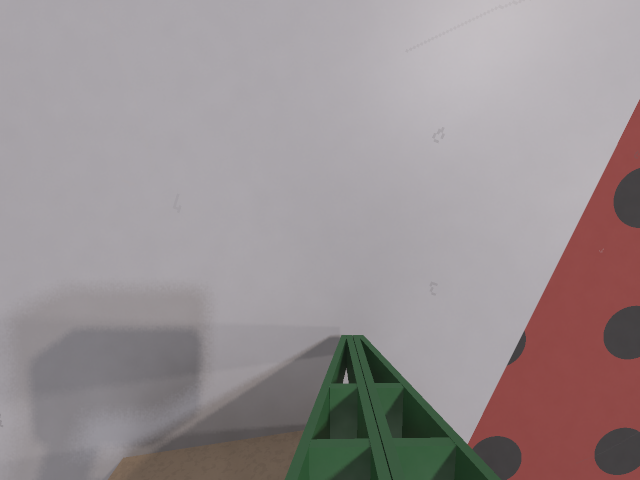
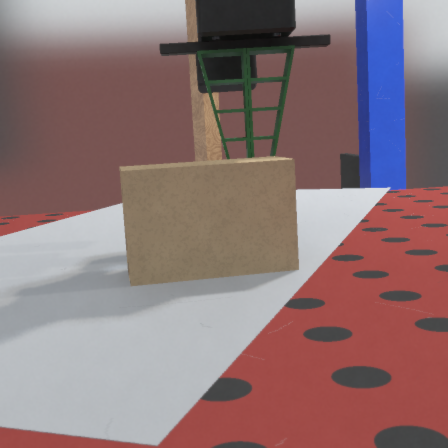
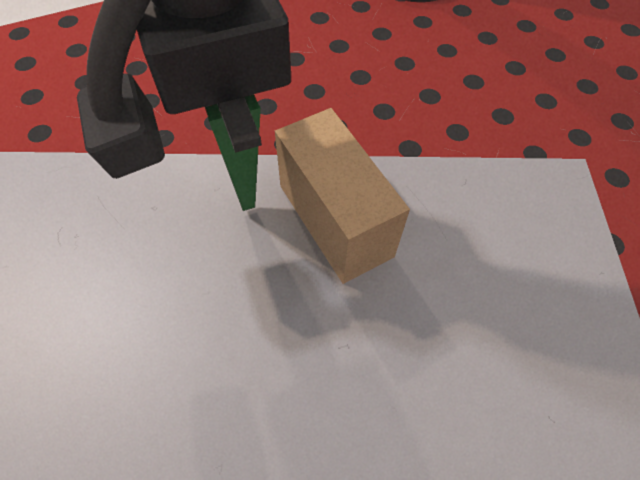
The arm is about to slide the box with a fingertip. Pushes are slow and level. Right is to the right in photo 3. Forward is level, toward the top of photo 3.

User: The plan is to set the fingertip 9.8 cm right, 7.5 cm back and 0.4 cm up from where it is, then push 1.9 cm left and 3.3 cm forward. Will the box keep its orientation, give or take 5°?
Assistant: Yes.
